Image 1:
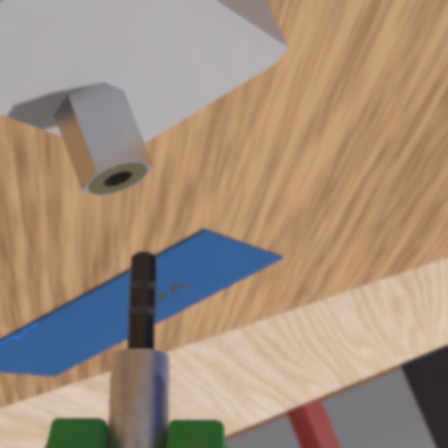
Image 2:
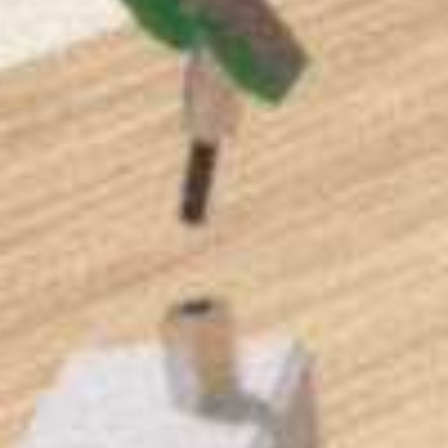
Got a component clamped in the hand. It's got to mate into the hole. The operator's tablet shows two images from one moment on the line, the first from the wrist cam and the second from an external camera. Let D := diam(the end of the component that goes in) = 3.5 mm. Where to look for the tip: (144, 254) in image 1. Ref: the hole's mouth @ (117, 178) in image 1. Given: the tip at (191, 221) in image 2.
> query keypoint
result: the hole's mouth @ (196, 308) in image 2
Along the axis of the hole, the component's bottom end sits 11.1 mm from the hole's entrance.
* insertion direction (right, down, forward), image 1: [-0.35, -0.89, 0.28]
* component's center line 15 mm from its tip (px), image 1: (140, 364)
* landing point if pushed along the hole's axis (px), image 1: (116, 181)
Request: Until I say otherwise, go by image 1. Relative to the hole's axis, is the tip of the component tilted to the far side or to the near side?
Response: far side
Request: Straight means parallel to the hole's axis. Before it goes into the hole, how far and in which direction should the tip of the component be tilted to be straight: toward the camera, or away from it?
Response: 4° toward the camera
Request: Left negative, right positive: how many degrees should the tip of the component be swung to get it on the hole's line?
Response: -21°
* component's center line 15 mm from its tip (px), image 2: (209, 118)
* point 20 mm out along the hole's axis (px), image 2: (177, 154)
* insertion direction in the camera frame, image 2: [0.11, 0.97, 0.21]
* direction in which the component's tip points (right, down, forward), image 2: [-0.16, 0.88, 0.45]
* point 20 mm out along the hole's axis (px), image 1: (169, 313)
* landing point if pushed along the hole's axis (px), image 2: (201, 306)
